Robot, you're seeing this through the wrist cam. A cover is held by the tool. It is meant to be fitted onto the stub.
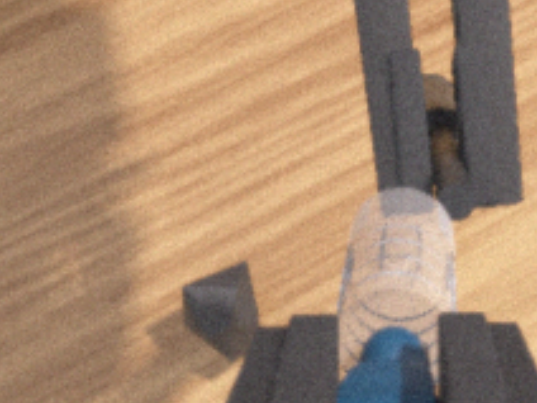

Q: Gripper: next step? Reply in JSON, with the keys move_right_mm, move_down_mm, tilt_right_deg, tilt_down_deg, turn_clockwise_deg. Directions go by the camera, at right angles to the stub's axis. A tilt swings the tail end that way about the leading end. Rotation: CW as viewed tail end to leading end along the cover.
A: {"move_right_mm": 9.2, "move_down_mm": -3.7, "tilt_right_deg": 2, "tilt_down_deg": -7, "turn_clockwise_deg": 0}
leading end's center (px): (401, 237)
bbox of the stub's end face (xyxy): [437, 184, 474, 221]
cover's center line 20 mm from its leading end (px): (398, 291)
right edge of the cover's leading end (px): (453, 237)
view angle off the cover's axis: 22°
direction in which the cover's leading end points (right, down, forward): [0.02, -0.13, 0.99]

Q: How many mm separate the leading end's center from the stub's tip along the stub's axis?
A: Unclear from nearly end-on: roughly 2 to 23 mm. A look from the side would settle it.
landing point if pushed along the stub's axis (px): (401, 224)
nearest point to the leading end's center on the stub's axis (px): (458, 214)
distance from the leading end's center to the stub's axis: 10 mm
